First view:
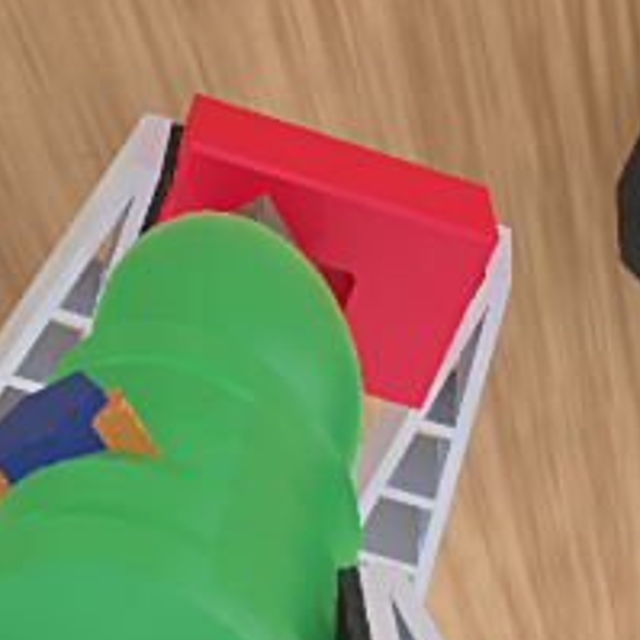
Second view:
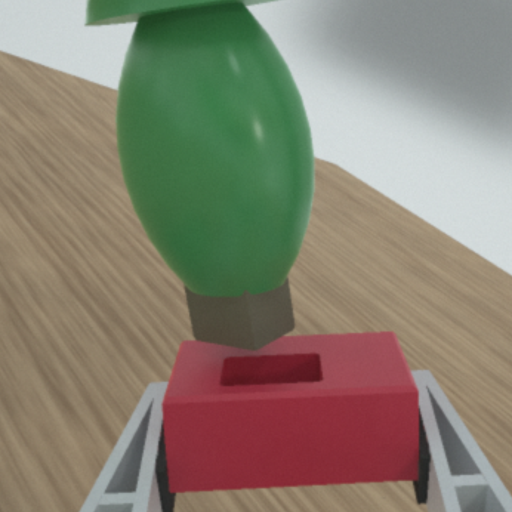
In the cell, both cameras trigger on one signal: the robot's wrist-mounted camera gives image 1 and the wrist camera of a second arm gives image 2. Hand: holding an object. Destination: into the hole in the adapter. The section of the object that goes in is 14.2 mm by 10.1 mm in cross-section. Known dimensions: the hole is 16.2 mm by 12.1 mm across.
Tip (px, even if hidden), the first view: (260, 260)
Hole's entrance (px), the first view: (279, 298)
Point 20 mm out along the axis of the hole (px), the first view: (278, 379)
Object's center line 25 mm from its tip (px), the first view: (235, 357)
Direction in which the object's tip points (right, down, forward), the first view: [0.13, -0.50, 0.86]
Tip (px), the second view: (244, 335)
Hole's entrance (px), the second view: (271, 368)
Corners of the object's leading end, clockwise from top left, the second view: (196, 340), (235, 321), (293, 329), (255, 351)
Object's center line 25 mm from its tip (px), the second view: (220, 188)
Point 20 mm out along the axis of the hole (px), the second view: (265, 249)
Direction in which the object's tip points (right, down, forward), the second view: [0.13, 0.95, 0.29]
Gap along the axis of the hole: 4 mm
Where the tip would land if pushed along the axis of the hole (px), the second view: (246, 356)
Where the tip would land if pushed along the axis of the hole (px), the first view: (260, 246)
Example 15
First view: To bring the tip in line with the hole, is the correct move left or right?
Right
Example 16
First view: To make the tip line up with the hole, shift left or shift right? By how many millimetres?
Right, 2 mm
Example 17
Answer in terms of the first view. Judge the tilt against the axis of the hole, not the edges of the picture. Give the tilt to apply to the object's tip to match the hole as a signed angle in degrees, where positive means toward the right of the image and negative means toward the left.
-5°
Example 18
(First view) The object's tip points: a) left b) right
b
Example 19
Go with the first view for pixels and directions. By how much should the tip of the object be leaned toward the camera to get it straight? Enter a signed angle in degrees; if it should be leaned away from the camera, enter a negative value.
2°
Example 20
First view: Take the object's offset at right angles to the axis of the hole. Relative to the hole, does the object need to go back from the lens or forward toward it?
Back from the lens, 7 mm.
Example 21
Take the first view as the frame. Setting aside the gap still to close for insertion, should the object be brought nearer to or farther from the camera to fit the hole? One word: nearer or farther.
farther
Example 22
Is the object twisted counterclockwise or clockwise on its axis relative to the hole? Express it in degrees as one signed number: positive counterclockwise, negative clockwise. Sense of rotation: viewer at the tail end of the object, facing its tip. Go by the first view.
-40
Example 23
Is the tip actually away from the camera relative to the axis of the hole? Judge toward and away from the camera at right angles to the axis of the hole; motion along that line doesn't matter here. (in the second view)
Yes
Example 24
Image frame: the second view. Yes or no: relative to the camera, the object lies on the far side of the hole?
Yes
